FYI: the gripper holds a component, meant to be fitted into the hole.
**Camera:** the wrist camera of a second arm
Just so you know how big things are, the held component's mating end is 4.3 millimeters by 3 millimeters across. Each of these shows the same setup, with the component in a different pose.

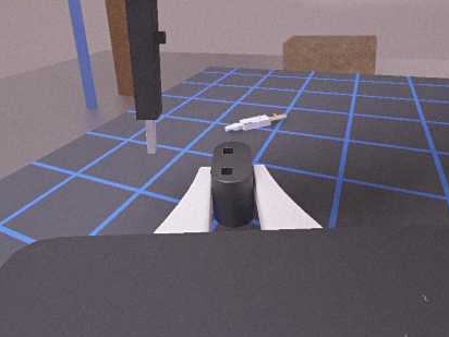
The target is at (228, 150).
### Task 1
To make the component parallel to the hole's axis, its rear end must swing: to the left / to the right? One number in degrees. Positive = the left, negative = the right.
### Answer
3

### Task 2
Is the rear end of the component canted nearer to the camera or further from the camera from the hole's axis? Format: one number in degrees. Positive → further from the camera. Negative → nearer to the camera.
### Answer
0

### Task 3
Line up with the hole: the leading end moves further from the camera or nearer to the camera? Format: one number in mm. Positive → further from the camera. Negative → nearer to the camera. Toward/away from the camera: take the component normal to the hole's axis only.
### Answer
-6

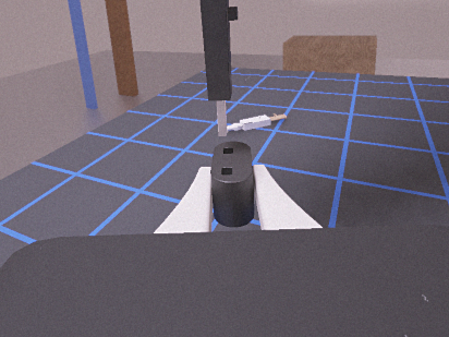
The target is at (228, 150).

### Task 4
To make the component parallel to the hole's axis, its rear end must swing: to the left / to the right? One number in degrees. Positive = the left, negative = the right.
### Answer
0

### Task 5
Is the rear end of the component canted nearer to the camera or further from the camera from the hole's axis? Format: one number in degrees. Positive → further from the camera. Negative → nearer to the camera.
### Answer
0

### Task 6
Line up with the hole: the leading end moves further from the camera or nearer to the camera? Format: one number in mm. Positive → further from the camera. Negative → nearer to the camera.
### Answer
0
